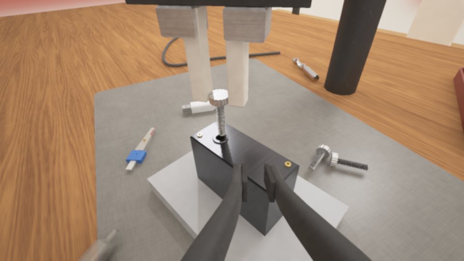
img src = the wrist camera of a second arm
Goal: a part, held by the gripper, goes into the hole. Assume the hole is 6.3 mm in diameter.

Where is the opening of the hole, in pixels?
(220, 137)
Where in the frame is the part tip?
(222, 133)
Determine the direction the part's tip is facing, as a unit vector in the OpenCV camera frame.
[0.03, 0.78, 0.62]
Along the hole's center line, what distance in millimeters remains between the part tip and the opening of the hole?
0.5 mm
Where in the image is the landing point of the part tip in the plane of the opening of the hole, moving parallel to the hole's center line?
(222, 133)
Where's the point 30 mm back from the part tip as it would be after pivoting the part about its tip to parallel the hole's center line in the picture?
(219, 98)
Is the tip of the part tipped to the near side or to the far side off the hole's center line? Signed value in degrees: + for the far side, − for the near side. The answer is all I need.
0
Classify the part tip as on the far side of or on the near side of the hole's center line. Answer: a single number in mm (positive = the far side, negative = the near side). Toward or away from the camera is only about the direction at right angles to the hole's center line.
4.0
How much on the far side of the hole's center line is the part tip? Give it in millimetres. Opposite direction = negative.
4.0
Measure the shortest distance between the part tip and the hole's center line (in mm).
4.2 mm
